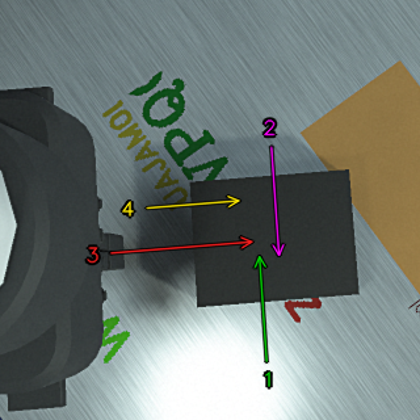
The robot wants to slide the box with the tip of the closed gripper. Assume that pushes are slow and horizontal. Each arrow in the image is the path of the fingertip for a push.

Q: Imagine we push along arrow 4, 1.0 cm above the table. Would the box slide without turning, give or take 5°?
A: No.
